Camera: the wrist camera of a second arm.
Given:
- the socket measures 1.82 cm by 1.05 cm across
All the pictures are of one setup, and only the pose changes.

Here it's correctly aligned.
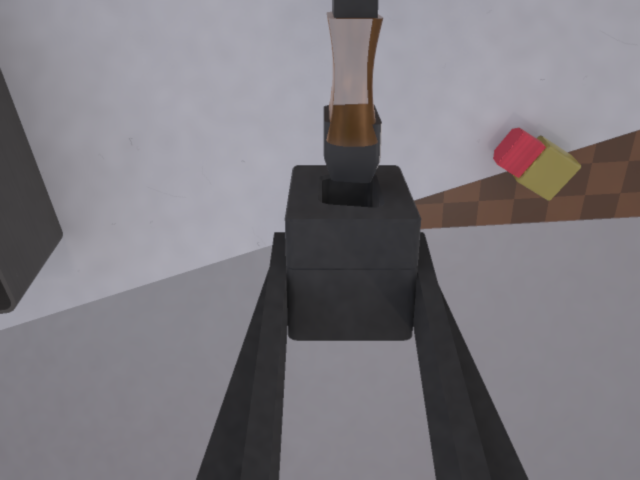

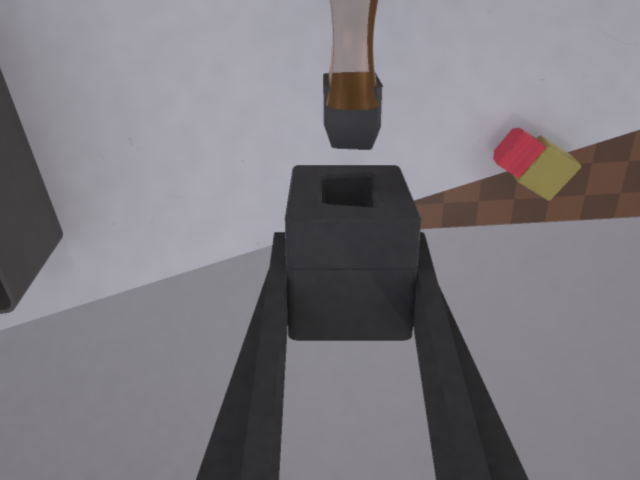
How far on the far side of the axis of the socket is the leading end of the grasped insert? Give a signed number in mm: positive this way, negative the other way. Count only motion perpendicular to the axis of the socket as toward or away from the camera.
0

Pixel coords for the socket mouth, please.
x=349, y=188

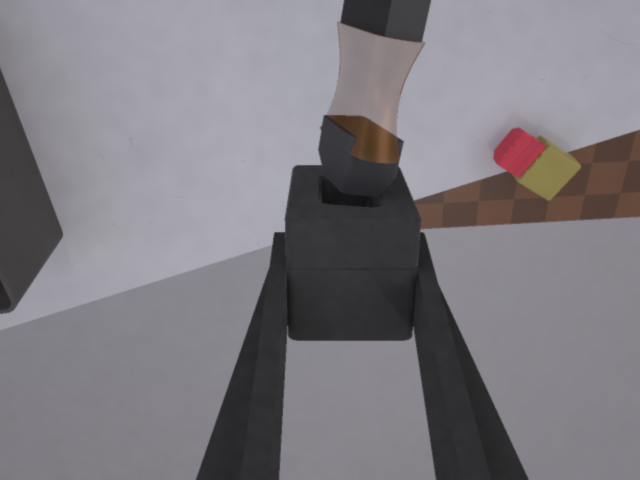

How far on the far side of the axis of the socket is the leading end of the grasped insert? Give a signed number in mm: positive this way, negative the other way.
0

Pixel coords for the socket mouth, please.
x=349, y=188

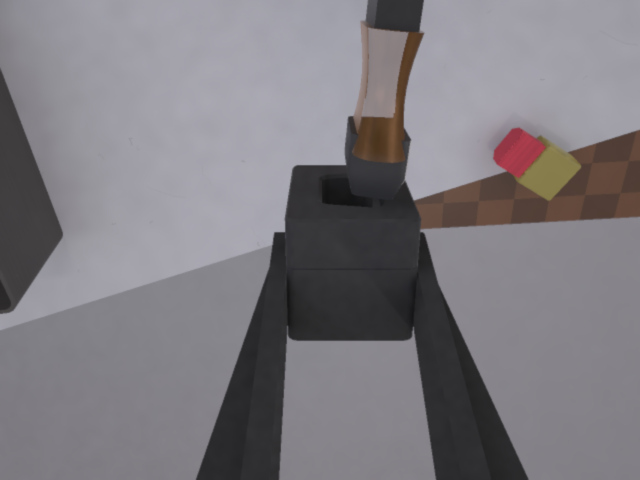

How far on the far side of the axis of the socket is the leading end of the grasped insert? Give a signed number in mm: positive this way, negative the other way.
-4

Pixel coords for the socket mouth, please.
x=349, y=188
